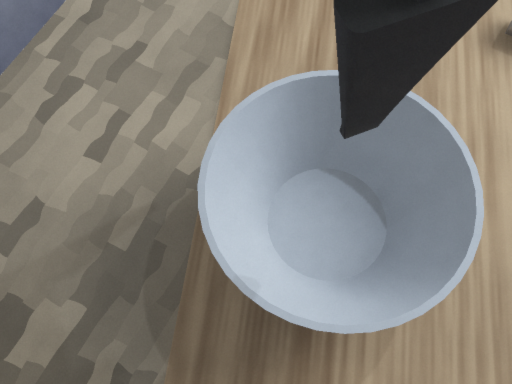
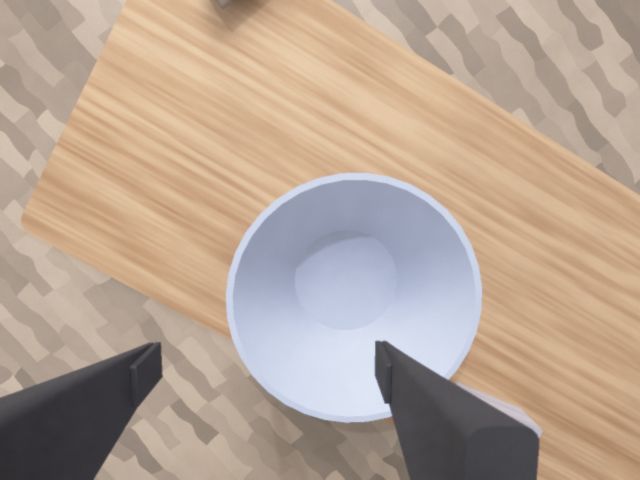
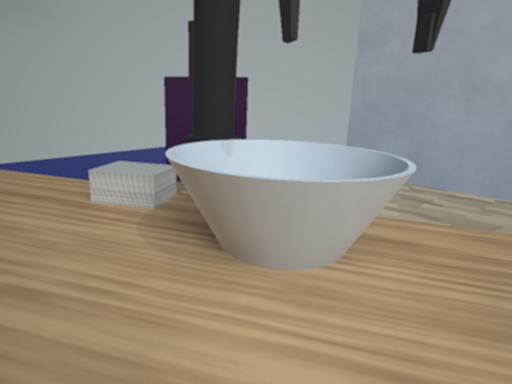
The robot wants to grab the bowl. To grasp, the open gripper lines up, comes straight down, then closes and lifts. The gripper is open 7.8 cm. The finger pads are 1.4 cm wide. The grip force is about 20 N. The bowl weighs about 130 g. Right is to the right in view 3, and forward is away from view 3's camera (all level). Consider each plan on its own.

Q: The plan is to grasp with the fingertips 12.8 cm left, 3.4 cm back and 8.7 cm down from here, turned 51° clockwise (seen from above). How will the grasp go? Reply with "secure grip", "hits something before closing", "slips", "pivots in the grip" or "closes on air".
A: hits something before closing

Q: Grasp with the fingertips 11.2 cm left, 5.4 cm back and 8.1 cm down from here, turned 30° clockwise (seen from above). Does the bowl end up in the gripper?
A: No.

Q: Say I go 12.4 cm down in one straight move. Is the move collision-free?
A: No
